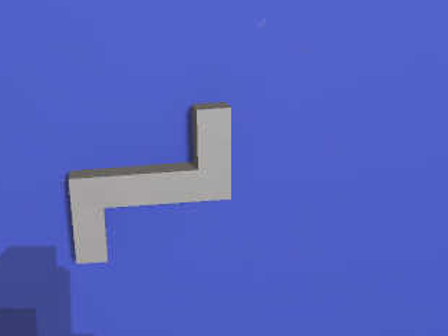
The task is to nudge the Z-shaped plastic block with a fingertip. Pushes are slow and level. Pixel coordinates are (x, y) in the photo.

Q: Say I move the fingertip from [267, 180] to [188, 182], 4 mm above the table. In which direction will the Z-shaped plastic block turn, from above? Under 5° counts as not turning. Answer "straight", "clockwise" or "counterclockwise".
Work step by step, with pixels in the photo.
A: In the photo, it goes mostly left.
The center of mass is at [149, 184].
The push's line passes through the center of mass.
Pushing left, through the center of mass, slides it with almost no turn.
Answer: straight
